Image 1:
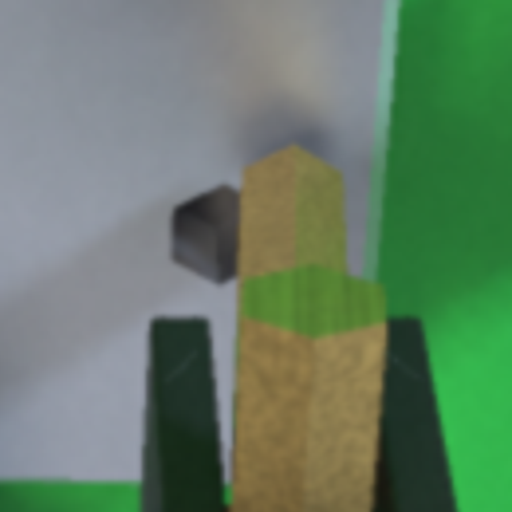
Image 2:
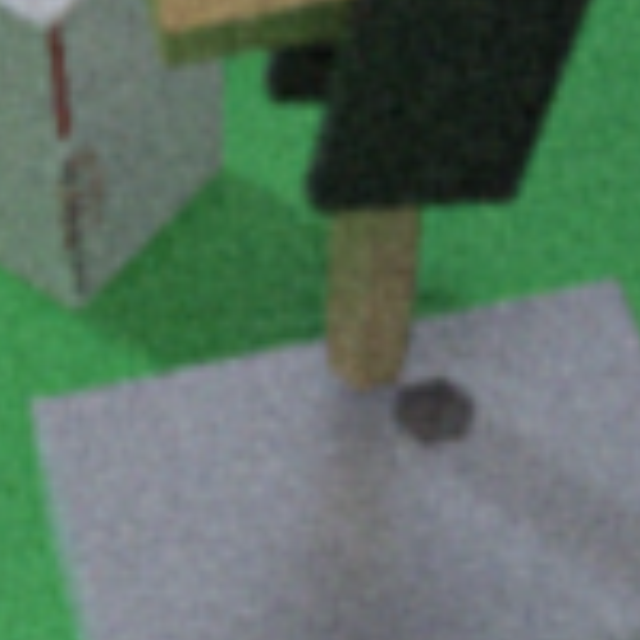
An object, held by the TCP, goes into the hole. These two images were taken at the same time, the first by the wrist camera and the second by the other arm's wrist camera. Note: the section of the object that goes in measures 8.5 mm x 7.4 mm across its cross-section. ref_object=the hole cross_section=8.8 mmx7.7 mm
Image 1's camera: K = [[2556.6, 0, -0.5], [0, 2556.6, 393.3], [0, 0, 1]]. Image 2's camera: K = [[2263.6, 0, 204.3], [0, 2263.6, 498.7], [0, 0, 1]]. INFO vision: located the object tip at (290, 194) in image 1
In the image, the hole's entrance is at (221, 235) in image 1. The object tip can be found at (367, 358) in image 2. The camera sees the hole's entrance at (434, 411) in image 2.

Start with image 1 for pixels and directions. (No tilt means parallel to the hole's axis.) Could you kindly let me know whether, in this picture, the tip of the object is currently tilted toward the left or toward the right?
The tip is tilted toward the right.
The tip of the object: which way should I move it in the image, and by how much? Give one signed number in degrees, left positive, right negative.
3°
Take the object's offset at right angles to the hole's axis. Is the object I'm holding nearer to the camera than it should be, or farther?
It's nearer than it should be.
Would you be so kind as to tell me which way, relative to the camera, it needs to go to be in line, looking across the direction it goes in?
Away from the camera
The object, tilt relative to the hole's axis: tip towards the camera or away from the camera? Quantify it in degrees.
away, 1°
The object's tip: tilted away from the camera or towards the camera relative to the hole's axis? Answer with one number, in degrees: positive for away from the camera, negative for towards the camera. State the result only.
1
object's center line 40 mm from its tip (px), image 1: (292, 473)
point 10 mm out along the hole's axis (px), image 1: (226, 296)
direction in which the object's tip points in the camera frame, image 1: [0.10, -0.49, 0.87]
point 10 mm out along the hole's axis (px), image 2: (441, 349)
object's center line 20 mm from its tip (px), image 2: (376, 234)
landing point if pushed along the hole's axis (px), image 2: (365, 385)
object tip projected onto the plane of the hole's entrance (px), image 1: (287, 169)
